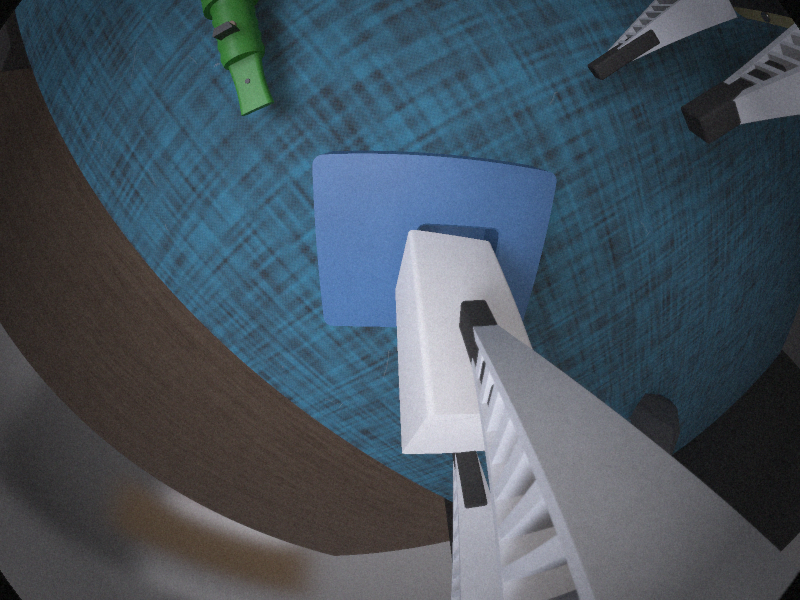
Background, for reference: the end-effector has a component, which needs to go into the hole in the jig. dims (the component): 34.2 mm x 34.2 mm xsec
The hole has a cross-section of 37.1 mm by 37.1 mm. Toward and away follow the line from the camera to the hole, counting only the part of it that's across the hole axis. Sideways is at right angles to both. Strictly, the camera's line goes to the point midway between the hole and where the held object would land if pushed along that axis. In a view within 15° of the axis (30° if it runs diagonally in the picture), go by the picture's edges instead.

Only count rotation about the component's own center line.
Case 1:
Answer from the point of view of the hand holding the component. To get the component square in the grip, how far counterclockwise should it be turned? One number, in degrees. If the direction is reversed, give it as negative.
12
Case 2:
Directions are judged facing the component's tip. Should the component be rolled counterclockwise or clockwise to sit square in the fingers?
clockwise
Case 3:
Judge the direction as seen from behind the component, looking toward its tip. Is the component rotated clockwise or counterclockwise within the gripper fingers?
clockwise
